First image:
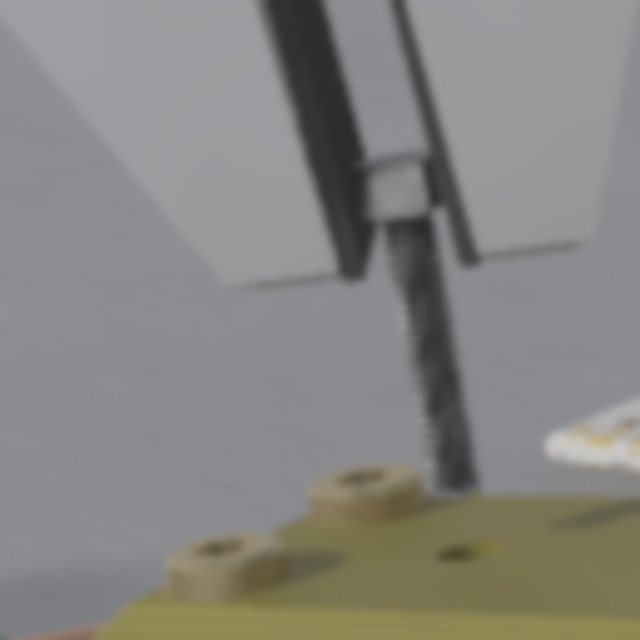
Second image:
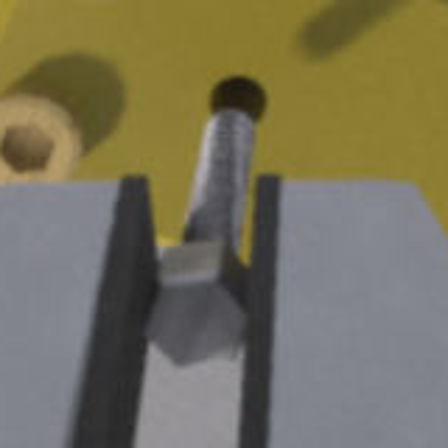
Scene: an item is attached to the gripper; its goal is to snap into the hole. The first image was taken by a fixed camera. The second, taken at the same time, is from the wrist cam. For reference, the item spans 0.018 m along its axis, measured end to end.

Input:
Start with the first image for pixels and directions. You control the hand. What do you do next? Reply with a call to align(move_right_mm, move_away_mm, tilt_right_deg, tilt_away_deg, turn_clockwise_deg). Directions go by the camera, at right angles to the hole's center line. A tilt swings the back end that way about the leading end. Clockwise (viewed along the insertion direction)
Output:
align(0.3, 0.1, 1, -1, 0)
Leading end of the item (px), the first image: [455, 492]
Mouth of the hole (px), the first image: [470, 552]
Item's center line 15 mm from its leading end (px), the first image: [408, 218]
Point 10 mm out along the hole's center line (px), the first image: [443, 372]
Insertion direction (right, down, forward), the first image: [0.14, 0.94, 0.31]
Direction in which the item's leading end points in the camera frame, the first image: [0.16, 0.95, 0.28]
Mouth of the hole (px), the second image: [238, 102]
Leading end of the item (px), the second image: [230, 131]
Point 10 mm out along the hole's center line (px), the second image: [228, 188]
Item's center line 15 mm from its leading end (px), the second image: [204, 280]
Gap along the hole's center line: 3.4 mm
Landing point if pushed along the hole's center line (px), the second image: [233, 104]
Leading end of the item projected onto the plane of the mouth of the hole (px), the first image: [464, 553]
